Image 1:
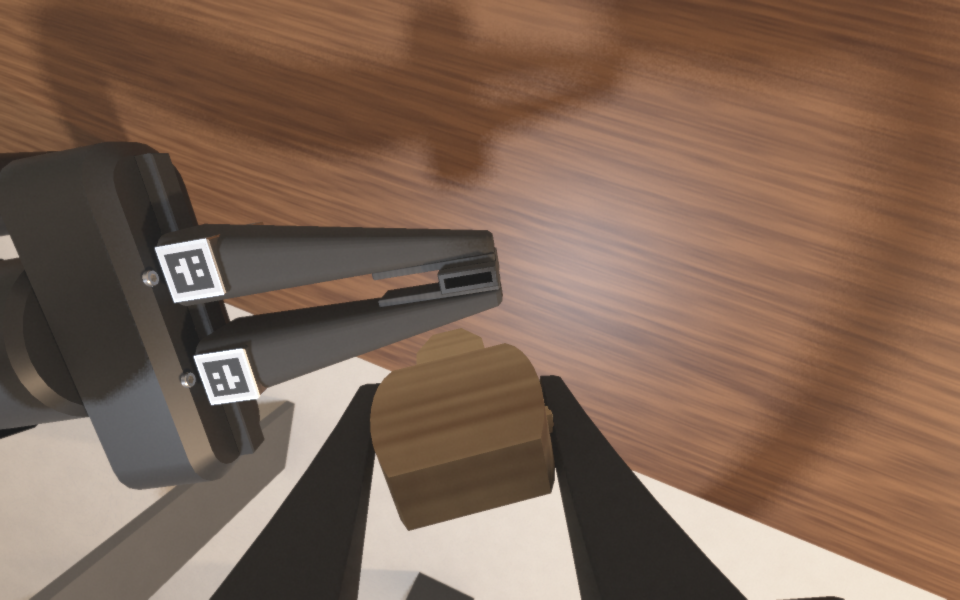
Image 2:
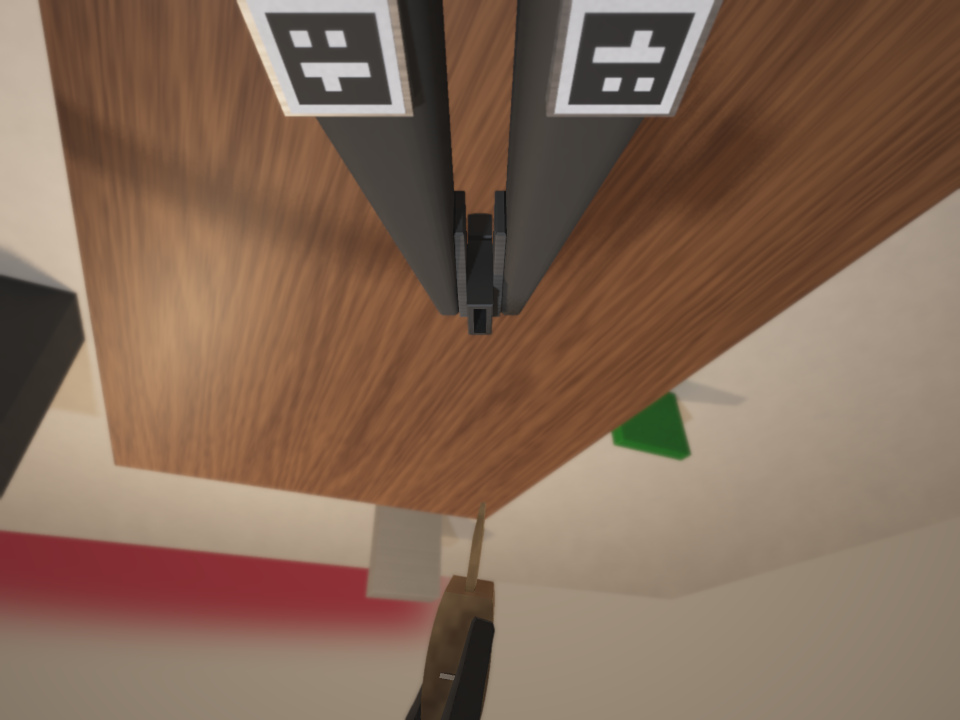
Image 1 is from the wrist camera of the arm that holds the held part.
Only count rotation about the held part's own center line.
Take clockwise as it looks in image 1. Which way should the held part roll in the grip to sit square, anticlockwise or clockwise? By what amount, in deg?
10° clockwise
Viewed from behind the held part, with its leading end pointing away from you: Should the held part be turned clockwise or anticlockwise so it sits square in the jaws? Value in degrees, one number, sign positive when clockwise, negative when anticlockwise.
10
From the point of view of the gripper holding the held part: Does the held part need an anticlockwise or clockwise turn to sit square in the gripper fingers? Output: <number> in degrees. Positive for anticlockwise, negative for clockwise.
-10
